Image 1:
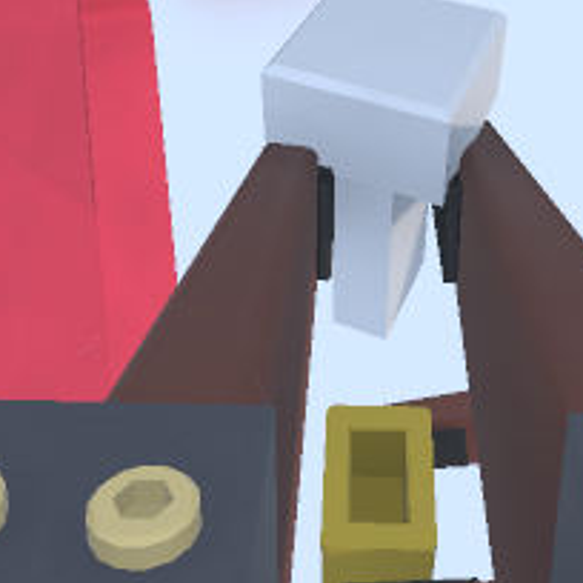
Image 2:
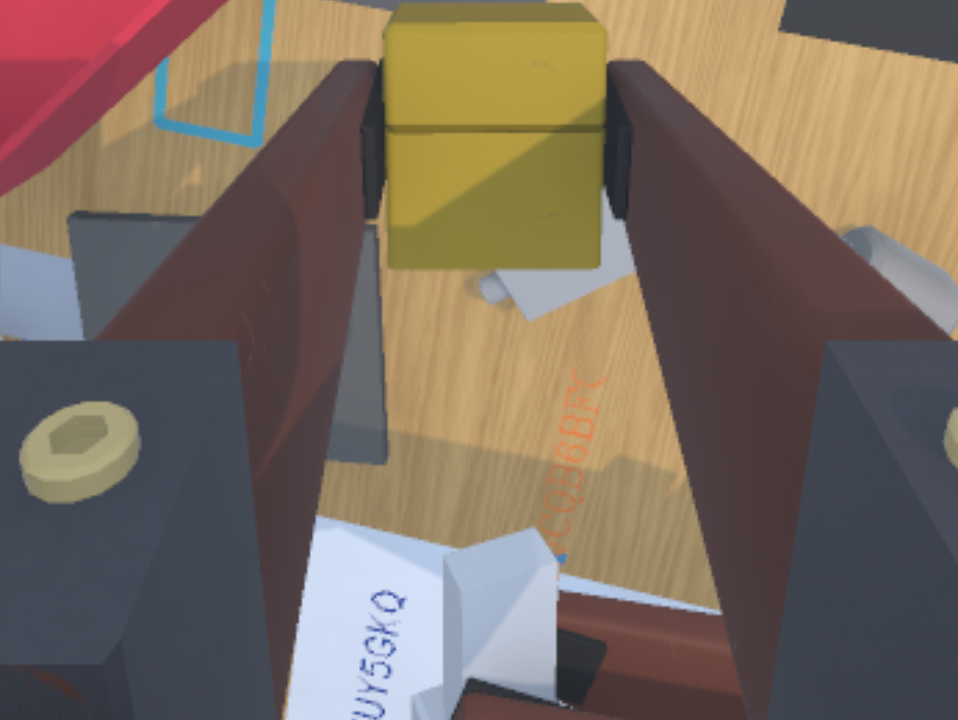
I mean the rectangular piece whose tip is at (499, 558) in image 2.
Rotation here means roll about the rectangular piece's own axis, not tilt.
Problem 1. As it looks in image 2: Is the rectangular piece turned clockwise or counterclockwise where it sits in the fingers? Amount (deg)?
Counterclockwise, 22°
